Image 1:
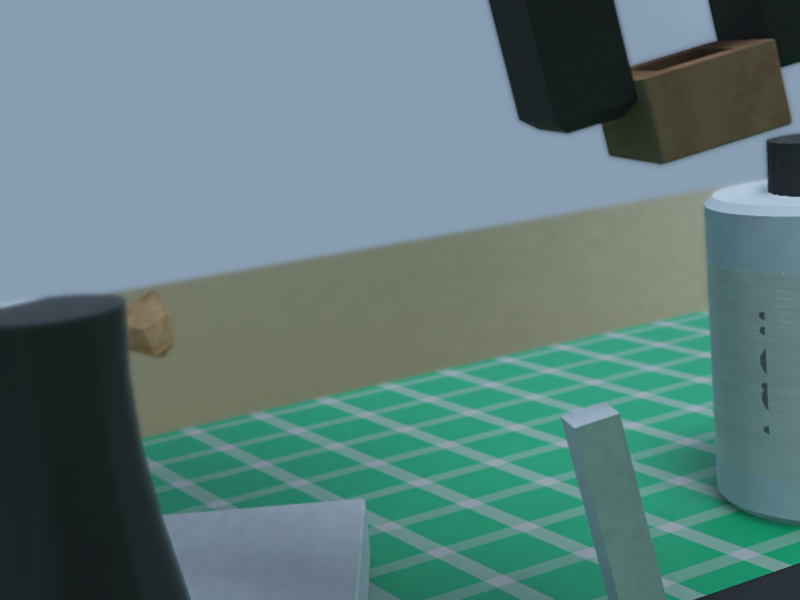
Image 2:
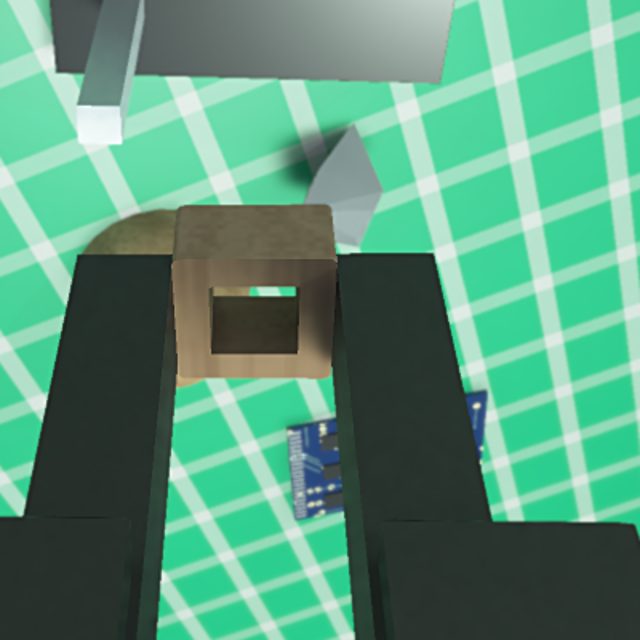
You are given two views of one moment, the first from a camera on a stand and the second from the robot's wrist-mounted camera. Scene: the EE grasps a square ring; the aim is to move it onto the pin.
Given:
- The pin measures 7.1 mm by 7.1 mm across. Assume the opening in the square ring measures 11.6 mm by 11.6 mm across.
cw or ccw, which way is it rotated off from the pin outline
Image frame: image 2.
ccw

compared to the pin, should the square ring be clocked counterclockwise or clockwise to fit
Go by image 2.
clockwise

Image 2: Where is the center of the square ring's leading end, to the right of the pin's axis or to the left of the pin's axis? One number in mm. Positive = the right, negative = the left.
26

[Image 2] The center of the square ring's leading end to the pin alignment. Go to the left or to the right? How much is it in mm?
26 mm left
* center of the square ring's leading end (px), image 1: (697, 140)
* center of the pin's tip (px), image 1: (589, 414)
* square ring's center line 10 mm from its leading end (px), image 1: (682, 73)
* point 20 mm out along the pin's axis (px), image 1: (556, 288)
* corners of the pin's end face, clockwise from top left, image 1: (560, 416), (604, 401), (619, 413), (574, 428)
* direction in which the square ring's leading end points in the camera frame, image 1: [0.27, 0.94, 0.21]
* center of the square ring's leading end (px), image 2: (254, 264)
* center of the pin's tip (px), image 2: (99, 125)
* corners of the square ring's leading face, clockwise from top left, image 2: (176, 203), (332, 202), (325, 320), (183, 320)
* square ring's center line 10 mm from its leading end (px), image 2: (254, 311)
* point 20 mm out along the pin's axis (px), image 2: (84, 193)
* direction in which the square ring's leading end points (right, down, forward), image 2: [0.04, -0.63, 0.78]
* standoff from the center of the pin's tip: 35 mm
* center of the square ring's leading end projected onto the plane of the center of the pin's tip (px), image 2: (253, 133)
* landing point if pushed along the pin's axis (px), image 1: (749, 364)
